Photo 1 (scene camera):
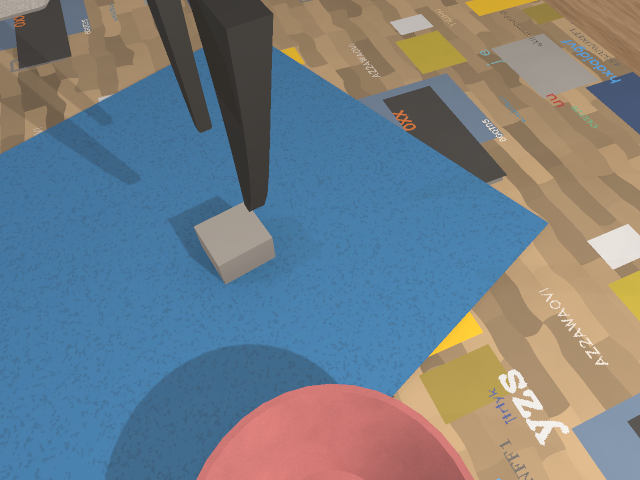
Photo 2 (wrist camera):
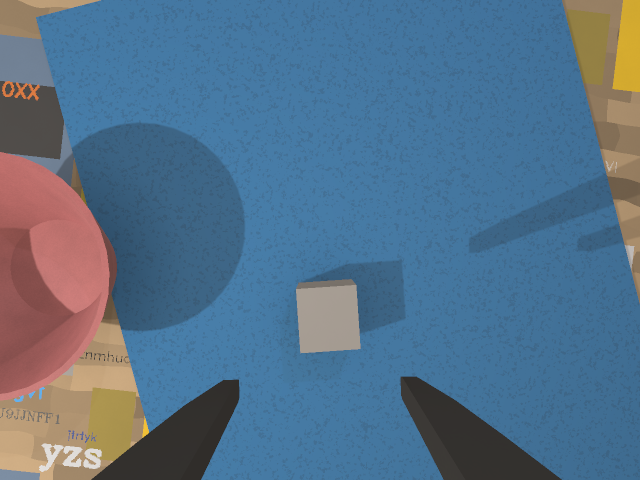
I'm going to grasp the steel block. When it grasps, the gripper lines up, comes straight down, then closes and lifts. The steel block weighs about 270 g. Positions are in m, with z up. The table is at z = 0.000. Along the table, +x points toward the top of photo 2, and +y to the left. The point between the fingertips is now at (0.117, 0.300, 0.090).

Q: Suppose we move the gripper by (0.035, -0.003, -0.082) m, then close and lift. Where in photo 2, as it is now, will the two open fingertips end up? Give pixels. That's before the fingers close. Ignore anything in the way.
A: (278, 269) and (369, 268)

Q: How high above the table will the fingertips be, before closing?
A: 0.008 m

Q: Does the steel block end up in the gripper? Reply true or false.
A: false

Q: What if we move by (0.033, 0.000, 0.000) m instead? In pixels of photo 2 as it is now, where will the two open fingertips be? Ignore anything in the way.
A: (239, 300) and (400, 298)

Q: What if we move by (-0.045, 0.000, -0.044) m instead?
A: (262, 428) and (376, 426)
